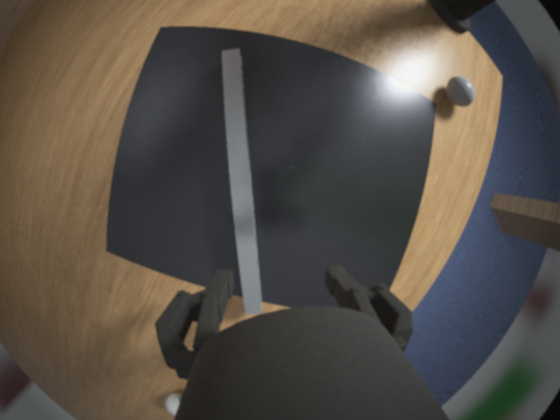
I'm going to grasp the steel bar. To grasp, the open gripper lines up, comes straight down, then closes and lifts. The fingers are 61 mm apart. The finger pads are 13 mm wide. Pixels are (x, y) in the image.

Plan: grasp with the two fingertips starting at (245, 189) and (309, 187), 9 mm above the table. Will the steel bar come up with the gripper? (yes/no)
no
